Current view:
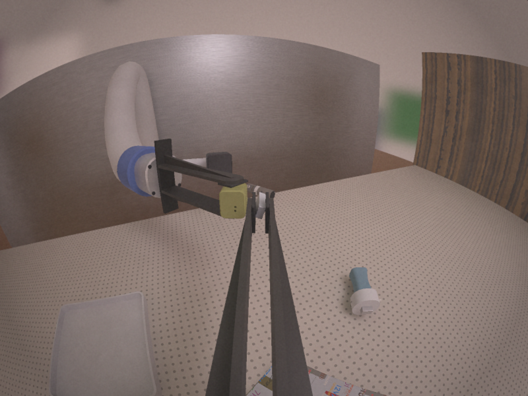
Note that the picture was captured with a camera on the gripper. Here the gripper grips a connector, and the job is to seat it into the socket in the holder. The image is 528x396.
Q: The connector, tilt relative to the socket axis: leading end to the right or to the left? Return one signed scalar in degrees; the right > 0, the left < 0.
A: 0
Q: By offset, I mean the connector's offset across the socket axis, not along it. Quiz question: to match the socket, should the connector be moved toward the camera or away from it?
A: Away from it
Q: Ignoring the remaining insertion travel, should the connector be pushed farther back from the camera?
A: Yes.
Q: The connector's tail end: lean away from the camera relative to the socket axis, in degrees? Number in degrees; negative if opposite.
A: 0
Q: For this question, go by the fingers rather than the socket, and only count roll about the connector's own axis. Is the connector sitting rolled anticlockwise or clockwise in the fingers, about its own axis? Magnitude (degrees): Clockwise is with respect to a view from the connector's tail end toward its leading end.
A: Can't tell exactly from this view: somewhere between 28 deg clockwise and 17 deg anticlockwise. I'd look again from closer, or from another side.
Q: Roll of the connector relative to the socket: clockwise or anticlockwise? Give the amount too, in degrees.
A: Unclear from this view: probably between 30 deg clockwise and 16 deg anticlockwise. I'd look again from closer, or from another side.
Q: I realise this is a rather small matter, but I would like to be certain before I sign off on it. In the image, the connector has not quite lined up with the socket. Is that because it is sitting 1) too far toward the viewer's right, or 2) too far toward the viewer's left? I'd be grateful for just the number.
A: 1
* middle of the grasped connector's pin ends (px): [260, 193]
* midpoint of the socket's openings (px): [235, 209]
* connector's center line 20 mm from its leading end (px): [260, 203]
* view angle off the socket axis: 25 deg
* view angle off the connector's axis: 20 deg
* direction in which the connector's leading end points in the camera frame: [-0.01, -0.36, 0.93]
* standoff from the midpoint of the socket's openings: 0.0 cm
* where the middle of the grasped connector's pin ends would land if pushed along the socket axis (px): [260, 193]
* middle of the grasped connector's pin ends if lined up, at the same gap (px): [235, 209]
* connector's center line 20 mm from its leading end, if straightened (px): [260, 203]
